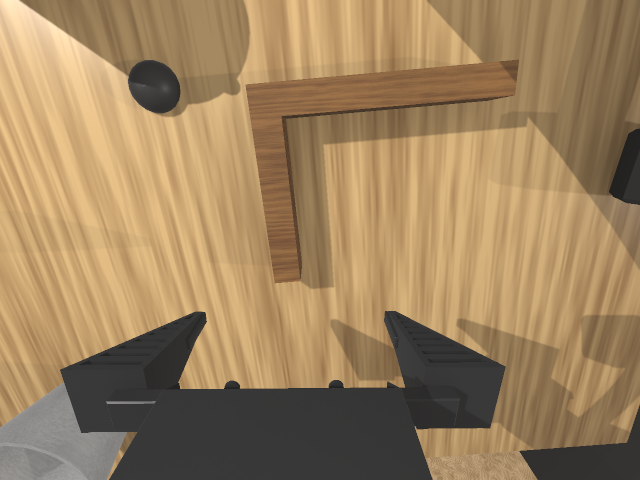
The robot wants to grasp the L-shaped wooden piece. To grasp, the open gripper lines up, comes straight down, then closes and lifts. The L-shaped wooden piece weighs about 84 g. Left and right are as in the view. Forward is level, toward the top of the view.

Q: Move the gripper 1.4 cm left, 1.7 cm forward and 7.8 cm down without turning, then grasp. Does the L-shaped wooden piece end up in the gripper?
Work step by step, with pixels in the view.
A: Open fingertips: [220, 237] and [345, 237]
Their height above the table: 0.7 cm
Way in: clear.
The fingers overlap it by 2.2 cm from their tips.
Width at the pads: 1.8 cm
Once gripped, the pads press on it head-on.
Weight: about 84 g
Center of mass: [334, 141], 7.7 cm horizontally from the middle of where it's gripped
The pads can hold that.
Answer: Yes
